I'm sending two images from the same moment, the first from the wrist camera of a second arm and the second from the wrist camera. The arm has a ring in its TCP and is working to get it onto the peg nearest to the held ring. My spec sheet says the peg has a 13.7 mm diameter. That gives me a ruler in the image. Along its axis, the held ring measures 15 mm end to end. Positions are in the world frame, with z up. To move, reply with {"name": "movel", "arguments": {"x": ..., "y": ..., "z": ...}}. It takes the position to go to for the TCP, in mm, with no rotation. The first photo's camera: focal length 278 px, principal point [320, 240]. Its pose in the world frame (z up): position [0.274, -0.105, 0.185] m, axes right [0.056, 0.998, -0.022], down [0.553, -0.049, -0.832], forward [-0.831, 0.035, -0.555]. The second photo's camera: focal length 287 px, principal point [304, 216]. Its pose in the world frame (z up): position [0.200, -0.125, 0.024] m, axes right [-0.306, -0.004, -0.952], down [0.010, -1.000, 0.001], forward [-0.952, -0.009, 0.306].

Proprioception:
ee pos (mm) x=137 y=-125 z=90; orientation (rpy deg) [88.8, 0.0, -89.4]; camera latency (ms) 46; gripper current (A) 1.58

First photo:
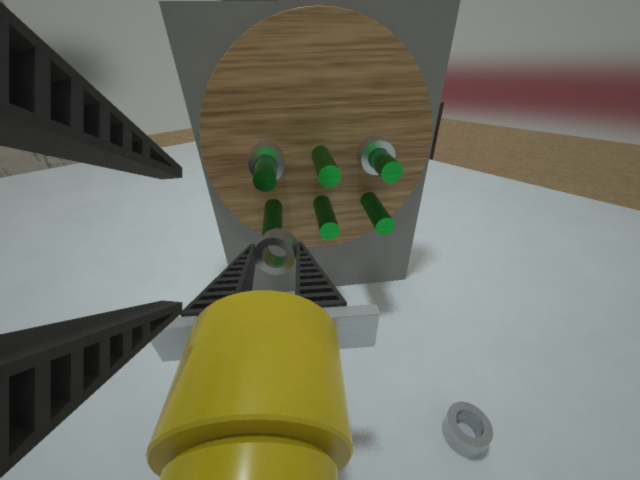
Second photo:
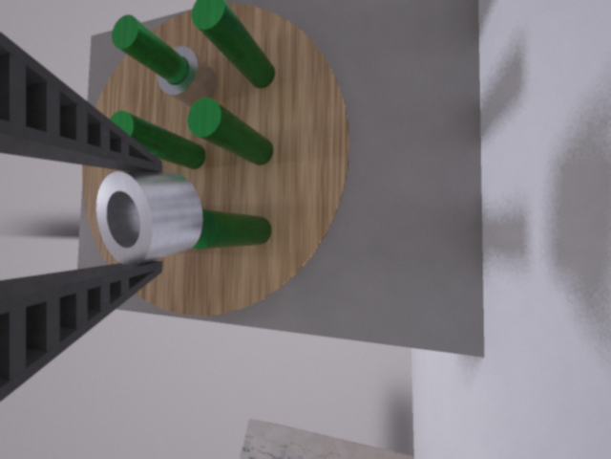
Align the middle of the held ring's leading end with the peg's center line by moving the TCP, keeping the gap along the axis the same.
{"name": "movel", "arguments": {"x": 137, "y": -130, "z": 90}}
